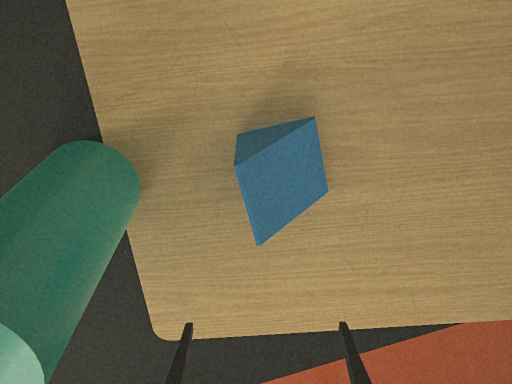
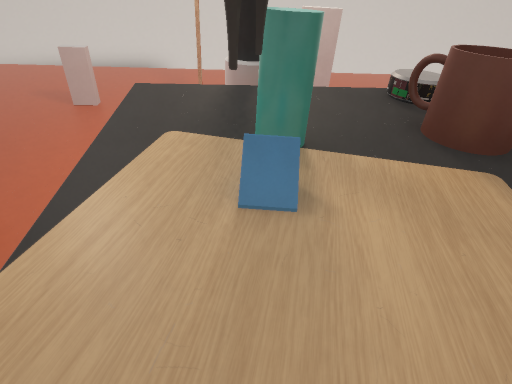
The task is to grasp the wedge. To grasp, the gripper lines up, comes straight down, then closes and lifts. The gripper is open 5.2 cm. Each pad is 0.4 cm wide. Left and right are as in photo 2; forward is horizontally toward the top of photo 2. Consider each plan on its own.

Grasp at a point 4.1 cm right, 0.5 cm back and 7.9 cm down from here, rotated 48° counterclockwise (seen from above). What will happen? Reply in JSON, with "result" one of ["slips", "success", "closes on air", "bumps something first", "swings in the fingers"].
{"result": "slips"}

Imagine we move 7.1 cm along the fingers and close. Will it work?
No
